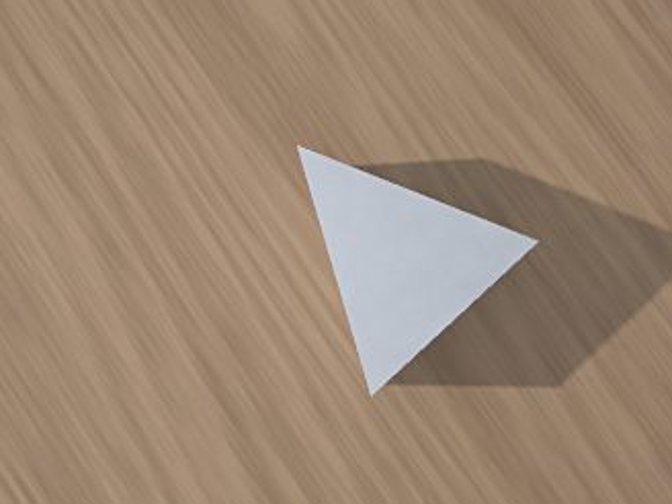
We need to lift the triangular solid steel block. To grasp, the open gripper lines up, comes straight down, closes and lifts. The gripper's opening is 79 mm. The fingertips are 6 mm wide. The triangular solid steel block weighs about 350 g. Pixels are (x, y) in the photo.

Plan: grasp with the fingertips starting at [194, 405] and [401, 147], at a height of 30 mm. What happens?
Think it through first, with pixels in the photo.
Way in: clear.
Between the pads: nothing. They close 2 mm short of it.
Answer: The fingers miss it, and close on air.
